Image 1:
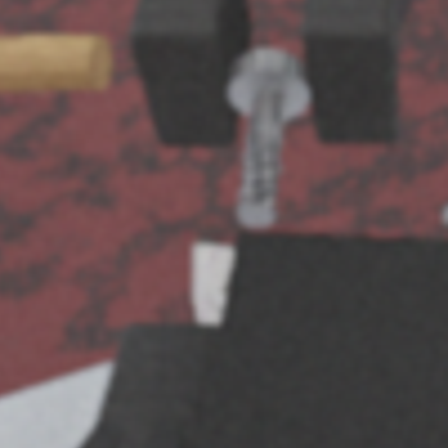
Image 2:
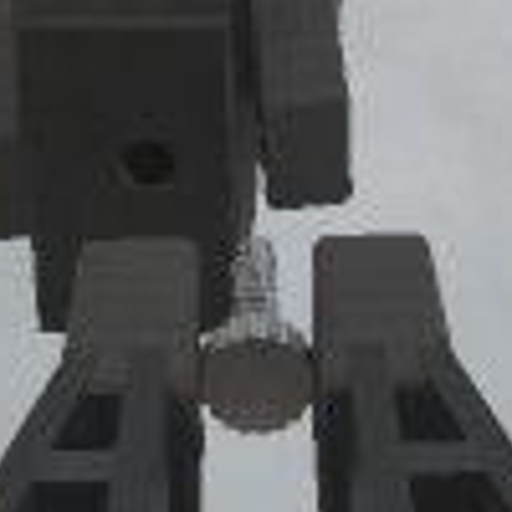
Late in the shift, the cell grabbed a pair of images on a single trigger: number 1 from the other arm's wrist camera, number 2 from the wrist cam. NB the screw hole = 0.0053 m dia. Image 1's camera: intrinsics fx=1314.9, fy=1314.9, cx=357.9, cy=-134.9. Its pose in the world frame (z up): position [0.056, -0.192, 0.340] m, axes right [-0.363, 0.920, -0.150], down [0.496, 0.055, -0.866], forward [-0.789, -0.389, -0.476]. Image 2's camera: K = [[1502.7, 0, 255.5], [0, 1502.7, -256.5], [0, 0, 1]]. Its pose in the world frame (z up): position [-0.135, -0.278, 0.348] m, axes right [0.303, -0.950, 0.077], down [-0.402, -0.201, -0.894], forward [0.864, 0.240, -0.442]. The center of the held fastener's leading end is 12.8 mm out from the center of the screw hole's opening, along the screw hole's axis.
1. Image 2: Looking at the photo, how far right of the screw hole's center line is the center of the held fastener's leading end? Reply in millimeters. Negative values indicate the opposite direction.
11.7
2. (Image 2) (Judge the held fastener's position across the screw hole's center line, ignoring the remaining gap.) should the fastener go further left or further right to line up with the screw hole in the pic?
further left
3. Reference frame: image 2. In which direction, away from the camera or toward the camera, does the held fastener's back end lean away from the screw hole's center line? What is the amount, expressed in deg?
Toward, 2°
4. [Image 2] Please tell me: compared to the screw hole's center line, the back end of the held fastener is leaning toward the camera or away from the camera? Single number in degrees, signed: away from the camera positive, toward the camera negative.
-2
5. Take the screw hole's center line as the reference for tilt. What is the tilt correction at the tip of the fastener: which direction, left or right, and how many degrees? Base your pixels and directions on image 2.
Right, 3°
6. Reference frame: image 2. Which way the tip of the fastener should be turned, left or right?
It should be turned to the right.
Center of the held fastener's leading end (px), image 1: (255, 217)
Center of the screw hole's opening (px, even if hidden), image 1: (351, 326)
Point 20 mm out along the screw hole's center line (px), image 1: (369, 157)
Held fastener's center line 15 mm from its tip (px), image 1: (268, 104)
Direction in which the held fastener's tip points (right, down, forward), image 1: [-0.04, 0.67, -0.75]
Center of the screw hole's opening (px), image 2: (148, 165)
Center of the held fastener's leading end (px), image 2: (254, 252)
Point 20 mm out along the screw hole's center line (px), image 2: (122, 283)
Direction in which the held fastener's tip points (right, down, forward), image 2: [-0.01, -0.24, 0.97]
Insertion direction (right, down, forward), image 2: [0.05, -0.26, 0.96]
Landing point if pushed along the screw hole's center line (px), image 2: (260, 179)
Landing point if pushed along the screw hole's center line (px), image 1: (235, 327)
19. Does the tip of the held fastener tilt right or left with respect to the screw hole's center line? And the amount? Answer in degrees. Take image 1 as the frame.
Right, 4°
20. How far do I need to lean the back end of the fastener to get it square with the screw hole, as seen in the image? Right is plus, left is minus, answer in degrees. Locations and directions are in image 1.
4°
